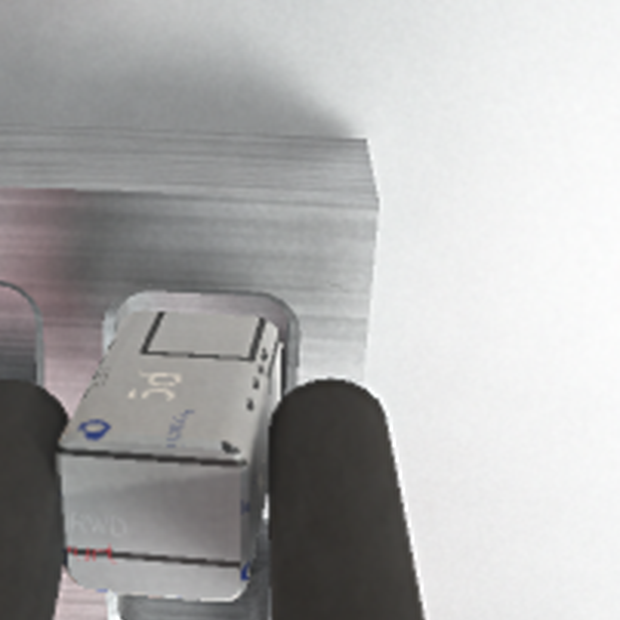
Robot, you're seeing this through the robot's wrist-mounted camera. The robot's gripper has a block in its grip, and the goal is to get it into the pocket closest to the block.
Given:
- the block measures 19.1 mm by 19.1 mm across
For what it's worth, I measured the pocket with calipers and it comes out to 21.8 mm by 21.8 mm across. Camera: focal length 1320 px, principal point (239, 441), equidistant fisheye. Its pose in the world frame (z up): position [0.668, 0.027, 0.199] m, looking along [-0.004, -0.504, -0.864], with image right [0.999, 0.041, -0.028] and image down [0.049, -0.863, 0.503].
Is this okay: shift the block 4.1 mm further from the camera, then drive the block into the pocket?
No. Swing the block's back end 6° to the right, pivoting on its tip. Twist it 2° clockwise, as seen from its back end. Then make that move, and push it straight in.
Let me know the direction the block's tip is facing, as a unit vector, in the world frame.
[0.11, -0.01, -0.99]
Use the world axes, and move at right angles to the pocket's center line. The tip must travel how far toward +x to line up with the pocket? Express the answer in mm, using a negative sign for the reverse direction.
-0.5
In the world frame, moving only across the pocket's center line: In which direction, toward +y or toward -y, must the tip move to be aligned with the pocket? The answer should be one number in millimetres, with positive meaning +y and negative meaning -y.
-4.0
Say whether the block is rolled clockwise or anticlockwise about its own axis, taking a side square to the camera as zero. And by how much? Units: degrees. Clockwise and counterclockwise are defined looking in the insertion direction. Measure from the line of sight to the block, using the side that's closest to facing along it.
Anticlockwise, 18°
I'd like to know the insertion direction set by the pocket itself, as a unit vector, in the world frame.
[0.00, 0.00, -1.00]
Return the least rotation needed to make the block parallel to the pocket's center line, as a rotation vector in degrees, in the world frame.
[0, 6, 0]
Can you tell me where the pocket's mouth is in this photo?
(200, 377)
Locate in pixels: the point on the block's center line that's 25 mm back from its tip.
(160, 497)
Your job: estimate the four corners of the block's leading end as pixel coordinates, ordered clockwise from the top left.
(123, 312), (276, 320), (274, 455), (129, 445)
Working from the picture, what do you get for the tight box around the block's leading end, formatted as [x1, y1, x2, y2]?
[123, 312, 276, 455]
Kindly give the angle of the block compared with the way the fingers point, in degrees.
8°
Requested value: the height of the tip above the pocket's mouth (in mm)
9.7 mm
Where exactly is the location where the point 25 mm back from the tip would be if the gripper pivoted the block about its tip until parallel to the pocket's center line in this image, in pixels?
(187, 500)
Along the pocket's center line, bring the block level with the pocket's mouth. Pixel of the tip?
(204, 348)
